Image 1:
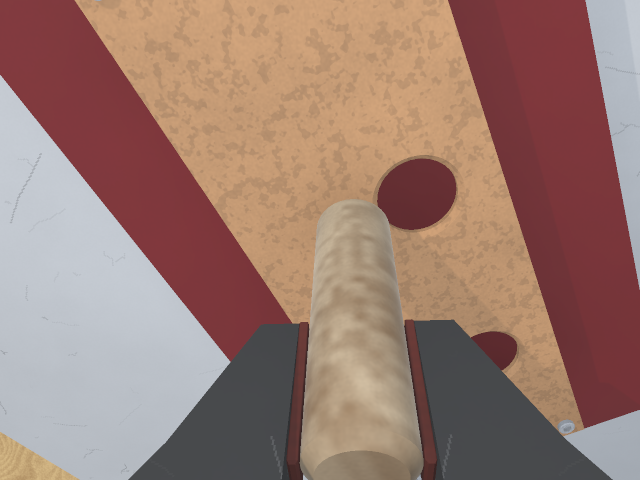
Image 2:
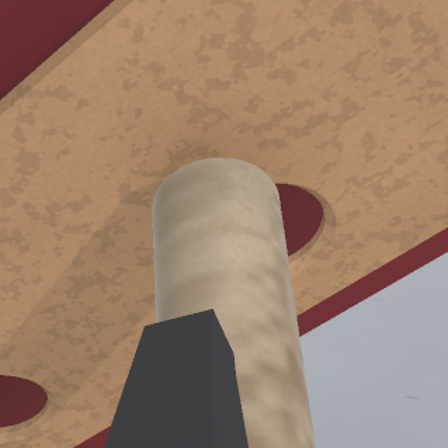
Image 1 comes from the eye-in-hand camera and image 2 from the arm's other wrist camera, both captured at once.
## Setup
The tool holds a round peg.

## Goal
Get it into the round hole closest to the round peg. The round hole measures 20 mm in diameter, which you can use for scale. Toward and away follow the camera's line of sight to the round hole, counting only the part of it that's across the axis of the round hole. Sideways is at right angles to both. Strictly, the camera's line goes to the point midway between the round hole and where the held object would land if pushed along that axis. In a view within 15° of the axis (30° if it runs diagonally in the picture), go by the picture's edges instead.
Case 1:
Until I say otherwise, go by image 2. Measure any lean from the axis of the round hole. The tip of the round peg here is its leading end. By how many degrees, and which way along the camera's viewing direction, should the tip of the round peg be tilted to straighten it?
5° toward the camera

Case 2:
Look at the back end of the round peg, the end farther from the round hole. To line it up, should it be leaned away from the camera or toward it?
Away

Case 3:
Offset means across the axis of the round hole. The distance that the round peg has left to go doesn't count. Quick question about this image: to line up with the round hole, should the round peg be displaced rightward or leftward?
It should be displaced rightward.

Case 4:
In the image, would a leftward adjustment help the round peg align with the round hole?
No

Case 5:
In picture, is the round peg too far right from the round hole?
No

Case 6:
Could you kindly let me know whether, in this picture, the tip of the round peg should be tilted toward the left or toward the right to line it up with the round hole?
The tip should be tilted toward the left.

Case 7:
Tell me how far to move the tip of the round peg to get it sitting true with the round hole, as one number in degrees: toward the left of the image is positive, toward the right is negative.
5°

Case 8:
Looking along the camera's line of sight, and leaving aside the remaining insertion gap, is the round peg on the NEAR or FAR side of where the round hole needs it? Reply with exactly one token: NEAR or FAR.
NEAR
